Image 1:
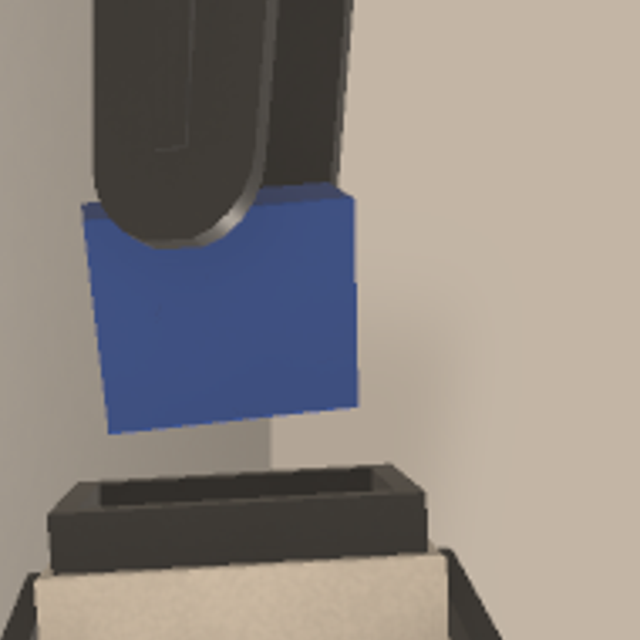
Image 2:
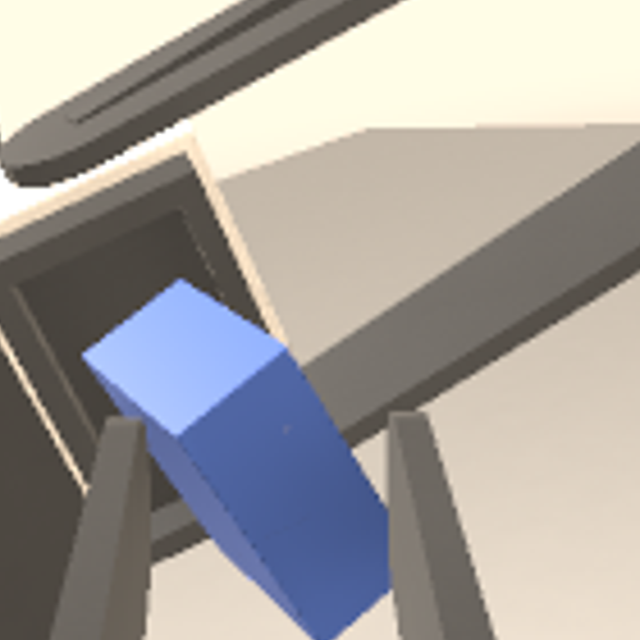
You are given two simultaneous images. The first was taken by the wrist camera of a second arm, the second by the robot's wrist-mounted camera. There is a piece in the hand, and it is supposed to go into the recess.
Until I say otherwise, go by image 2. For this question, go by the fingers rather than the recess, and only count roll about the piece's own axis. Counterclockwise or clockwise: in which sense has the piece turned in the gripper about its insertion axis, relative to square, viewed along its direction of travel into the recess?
Counterclockwise

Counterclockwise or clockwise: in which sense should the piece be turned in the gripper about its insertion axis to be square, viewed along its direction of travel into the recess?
Clockwise

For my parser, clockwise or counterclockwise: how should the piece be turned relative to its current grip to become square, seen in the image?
clockwise

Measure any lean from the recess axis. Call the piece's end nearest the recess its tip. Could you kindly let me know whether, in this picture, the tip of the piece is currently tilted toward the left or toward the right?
The tip is tilted toward the left.

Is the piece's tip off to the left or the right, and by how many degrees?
The left, 15°

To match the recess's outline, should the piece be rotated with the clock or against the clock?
with

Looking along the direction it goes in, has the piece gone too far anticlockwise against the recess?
Yes

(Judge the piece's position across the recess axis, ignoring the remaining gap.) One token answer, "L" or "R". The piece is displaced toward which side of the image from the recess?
R

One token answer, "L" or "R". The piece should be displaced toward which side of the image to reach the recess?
L
